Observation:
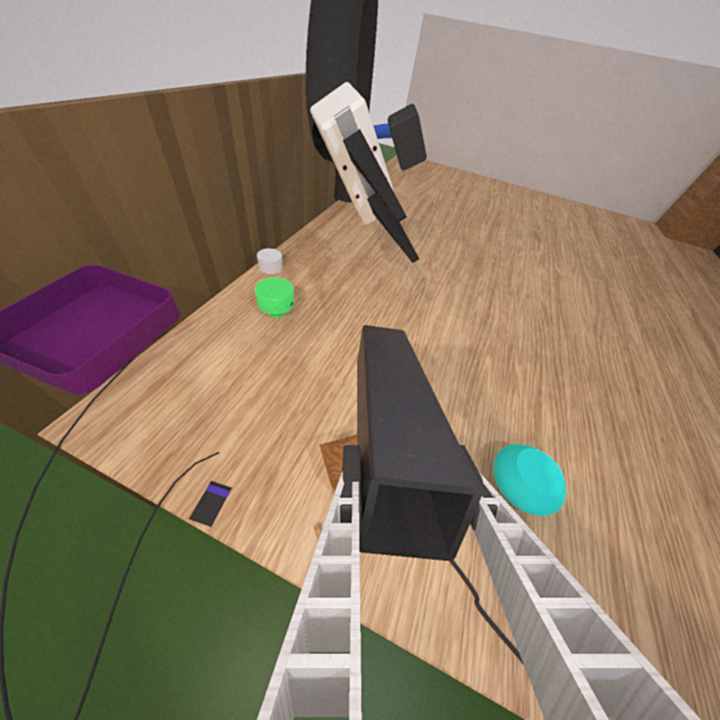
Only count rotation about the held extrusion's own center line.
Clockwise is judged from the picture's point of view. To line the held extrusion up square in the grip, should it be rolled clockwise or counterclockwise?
Counterclockwise
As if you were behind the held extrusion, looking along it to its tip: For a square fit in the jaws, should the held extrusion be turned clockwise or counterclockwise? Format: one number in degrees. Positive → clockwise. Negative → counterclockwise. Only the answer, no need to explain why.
-8
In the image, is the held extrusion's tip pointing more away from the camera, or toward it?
Away
